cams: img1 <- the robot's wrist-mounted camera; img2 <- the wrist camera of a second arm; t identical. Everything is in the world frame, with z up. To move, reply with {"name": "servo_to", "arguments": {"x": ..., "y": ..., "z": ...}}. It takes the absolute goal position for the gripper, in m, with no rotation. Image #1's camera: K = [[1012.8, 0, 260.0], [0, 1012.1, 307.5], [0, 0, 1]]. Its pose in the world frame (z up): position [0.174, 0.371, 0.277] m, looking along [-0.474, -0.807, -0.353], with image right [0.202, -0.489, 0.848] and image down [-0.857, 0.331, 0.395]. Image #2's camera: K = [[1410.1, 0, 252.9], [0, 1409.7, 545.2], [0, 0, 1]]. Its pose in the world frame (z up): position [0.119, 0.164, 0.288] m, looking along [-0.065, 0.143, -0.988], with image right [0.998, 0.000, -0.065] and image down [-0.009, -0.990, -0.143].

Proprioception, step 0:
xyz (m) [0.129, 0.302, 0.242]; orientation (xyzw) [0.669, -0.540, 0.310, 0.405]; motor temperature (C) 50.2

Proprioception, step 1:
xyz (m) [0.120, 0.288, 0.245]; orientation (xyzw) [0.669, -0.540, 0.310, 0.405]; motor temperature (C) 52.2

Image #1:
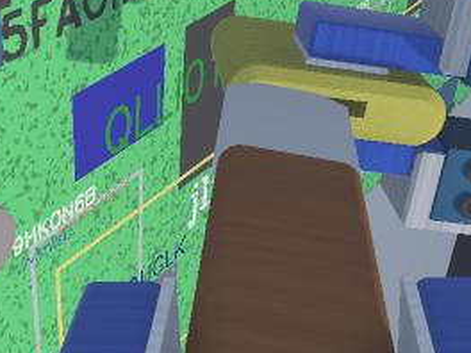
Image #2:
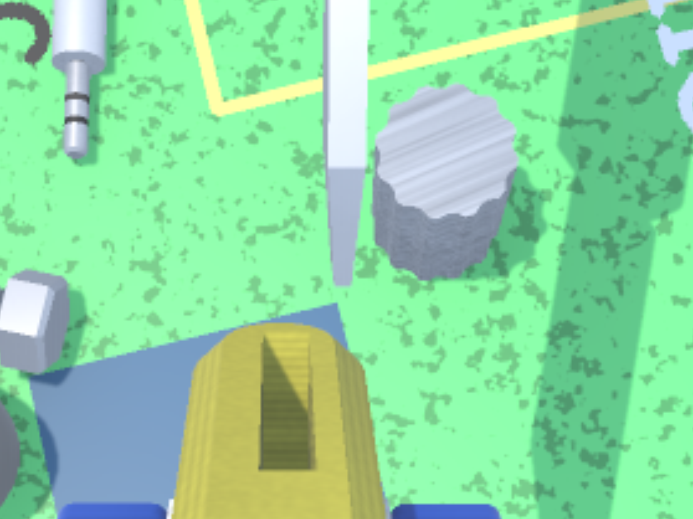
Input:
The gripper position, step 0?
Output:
[0.129, 0.302, 0.242]

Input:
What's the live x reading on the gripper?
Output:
0.120 m

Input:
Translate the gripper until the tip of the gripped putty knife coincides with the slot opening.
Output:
{"name": "servo_to", "arguments": {"x": 0.116, "y": 0.279, "z": 0.246}}
